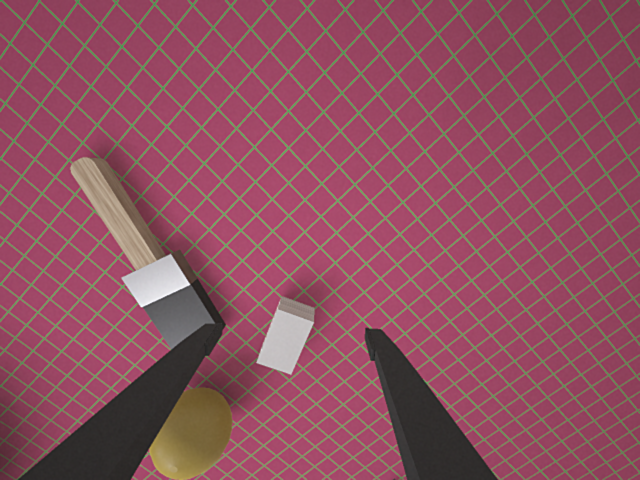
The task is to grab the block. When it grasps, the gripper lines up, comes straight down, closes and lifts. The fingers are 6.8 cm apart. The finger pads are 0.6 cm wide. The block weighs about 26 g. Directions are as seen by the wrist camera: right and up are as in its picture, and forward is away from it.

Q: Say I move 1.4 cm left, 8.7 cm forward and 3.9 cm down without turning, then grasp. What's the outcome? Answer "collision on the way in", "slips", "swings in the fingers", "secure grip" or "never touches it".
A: secure grip
